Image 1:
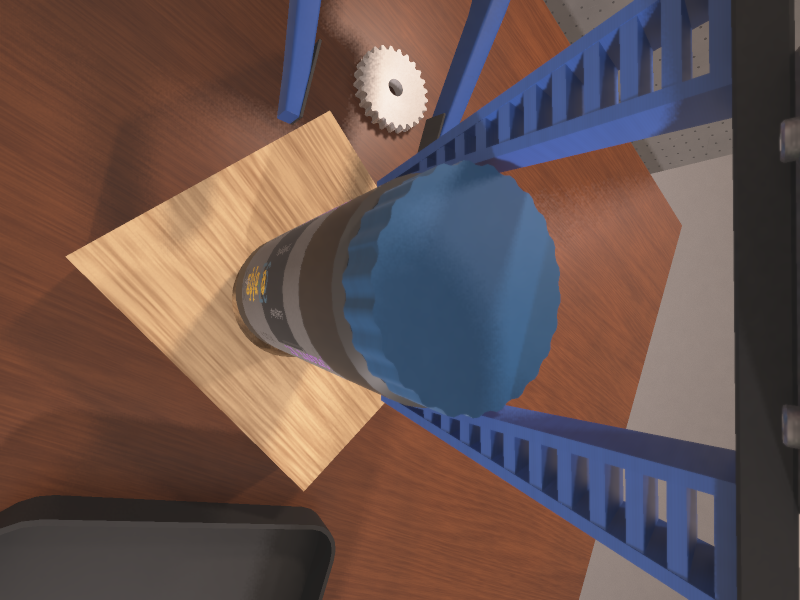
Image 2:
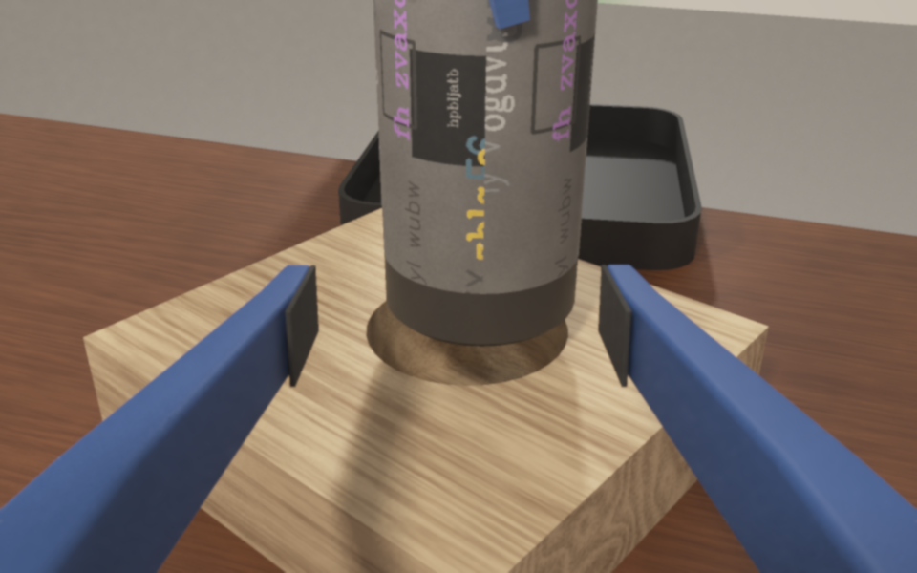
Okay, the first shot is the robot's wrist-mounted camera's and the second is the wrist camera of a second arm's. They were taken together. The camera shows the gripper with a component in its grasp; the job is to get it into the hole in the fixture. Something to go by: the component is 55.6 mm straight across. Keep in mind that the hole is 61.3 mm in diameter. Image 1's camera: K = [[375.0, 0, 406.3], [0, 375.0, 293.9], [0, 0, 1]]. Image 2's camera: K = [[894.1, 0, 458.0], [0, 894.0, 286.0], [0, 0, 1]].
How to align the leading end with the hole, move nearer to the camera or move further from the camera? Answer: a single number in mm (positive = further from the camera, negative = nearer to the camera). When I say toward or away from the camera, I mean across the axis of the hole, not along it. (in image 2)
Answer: +2
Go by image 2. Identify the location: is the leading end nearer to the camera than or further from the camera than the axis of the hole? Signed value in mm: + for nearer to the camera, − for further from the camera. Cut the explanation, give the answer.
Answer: +2
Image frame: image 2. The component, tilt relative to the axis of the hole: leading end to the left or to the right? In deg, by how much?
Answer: 0°
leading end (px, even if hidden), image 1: (295, 292)
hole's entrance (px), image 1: (295, 298)
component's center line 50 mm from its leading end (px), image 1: (335, 292)
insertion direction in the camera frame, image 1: [-0.55, 0.00, 0.84]
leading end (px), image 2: (480, 299)
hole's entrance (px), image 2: (467, 327)
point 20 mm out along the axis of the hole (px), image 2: (467, 269)
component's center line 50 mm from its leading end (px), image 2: (482, 137)
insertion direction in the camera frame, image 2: [0.00, 0.88, 0.48]
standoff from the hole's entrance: 11 mm
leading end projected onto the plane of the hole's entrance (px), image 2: (479, 331)
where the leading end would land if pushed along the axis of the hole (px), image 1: (289, 292)
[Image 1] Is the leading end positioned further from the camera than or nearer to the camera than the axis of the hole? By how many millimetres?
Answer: nearer, 3 mm
